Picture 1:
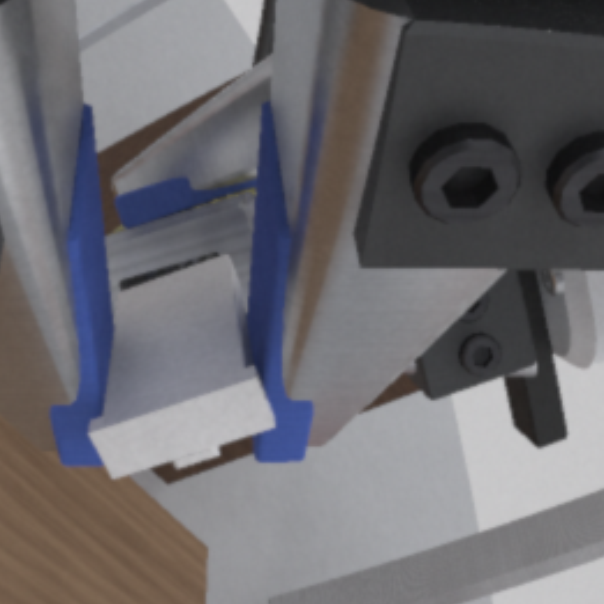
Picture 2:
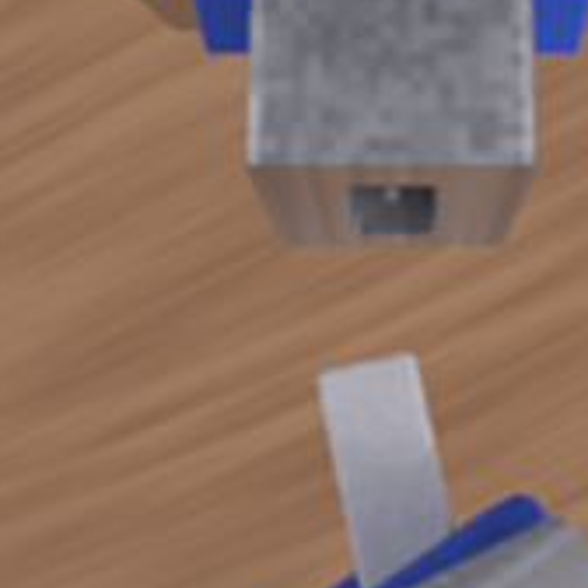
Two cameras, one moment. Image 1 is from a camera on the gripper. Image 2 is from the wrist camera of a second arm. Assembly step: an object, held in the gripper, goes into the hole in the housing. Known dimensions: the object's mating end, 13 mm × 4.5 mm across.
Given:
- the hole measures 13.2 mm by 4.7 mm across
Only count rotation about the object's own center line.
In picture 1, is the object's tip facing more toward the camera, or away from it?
away
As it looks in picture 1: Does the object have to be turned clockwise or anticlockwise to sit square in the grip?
clockwise
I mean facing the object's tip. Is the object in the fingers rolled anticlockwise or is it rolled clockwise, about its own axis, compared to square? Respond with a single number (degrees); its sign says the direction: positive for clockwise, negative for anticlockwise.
+20.2
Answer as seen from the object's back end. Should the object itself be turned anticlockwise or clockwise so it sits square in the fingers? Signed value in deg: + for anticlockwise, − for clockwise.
-20.2
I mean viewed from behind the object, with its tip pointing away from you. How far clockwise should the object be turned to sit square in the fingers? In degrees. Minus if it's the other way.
+20.2
